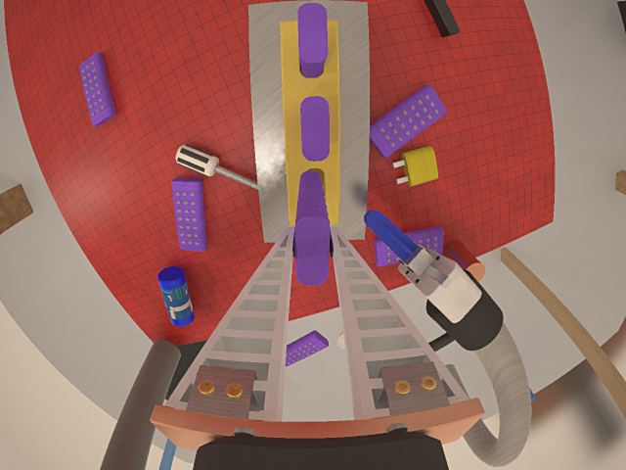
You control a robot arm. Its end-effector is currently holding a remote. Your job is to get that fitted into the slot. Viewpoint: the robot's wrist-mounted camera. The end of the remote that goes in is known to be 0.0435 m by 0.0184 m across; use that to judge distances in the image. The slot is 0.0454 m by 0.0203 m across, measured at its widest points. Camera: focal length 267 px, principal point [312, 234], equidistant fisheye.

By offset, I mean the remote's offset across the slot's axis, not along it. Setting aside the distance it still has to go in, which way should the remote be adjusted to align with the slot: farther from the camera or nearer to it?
Farther

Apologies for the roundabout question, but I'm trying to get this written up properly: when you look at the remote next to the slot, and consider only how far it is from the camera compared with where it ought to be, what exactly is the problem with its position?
It's too close to the camera

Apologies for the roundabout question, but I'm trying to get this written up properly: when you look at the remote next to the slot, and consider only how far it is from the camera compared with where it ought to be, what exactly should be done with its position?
Move it farther from the camera

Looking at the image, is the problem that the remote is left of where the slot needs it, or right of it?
It's left of it.

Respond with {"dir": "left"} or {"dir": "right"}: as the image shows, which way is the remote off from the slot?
{"dir": "left"}

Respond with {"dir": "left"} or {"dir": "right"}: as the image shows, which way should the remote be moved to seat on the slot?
{"dir": "right"}
